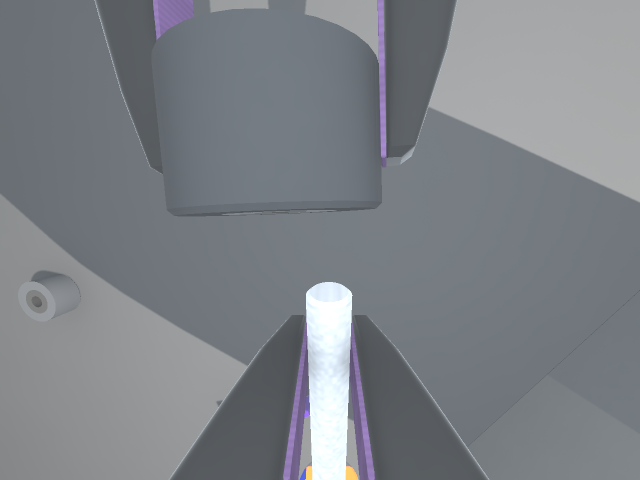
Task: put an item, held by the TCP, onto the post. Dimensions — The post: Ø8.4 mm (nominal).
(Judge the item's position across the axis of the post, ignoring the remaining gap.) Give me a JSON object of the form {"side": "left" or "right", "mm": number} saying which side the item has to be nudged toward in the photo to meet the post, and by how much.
{"side": "right", "mm": 7.7}
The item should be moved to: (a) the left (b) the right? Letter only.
b
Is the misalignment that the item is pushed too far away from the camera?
Yes
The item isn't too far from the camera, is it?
Yes, it is.
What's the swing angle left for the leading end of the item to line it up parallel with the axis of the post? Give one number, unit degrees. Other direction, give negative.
0.9
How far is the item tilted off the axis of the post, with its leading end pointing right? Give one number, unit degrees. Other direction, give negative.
0.9
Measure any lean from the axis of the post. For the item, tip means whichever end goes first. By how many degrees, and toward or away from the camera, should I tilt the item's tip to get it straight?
17.6 degrees, away from the camera.
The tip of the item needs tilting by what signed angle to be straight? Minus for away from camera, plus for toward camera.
-17.6°
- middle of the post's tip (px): (329, 291)
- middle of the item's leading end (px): (280, 212)
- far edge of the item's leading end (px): (287, 213)
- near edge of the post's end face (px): (330, 302)
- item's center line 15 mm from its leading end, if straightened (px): (273, 109)
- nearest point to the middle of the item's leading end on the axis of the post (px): (329, 213)
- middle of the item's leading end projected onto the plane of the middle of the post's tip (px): (286, 290)
